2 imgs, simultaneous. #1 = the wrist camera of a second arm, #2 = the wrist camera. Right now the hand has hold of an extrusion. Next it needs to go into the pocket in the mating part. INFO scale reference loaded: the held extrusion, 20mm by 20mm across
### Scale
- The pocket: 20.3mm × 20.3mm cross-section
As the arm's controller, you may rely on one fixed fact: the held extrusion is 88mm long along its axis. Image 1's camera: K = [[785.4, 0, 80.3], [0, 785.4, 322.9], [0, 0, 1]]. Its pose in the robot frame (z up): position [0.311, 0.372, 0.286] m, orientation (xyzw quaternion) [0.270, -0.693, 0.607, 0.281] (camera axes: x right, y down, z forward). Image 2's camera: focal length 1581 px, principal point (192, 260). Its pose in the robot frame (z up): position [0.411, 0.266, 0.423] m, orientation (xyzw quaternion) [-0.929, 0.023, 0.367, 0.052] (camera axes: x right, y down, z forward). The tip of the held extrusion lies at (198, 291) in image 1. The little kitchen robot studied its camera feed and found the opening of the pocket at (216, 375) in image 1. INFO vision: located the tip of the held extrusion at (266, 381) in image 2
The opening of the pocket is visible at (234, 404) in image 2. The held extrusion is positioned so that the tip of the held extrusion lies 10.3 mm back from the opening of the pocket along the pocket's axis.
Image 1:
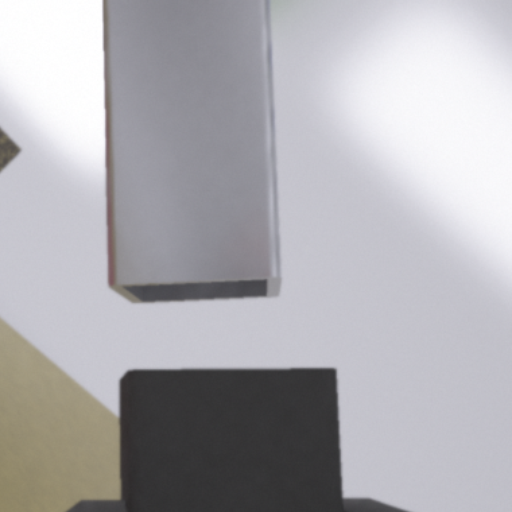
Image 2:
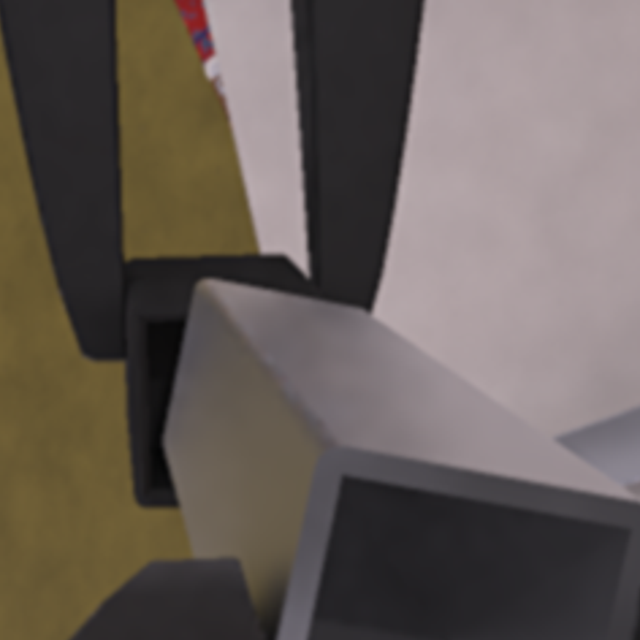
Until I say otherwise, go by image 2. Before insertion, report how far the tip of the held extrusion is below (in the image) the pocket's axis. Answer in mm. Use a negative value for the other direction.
-4.9
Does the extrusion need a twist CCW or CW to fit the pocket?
It needs a 13° twist CCW.
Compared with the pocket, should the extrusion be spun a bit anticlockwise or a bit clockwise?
anticlockwise
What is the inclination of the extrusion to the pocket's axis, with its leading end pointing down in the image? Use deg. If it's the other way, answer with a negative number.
2
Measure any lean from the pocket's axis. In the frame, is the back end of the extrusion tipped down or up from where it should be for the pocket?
up
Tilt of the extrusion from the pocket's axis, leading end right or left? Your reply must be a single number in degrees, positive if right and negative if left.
-1
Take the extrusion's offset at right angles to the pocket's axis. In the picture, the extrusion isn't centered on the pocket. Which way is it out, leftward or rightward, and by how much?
Rightward, 2.6 mm
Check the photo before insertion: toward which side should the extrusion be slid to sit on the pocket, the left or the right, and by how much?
The left, 2.6 mm
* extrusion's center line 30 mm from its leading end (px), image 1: (191, 62)
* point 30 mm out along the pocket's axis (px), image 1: (210, 154)
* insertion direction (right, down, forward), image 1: [0.01, 0.99, -0.13]
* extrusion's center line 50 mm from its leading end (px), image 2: (342, 487)
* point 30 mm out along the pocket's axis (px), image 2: (261, 472)
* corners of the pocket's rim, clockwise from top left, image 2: (146, 322), (319, 316), (321, 484), (151, 491)
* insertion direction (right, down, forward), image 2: [-0.06, -0.13, 0.99]
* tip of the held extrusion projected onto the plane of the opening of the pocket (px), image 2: (257, 363)
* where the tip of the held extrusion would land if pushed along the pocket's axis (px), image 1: (201, 372)
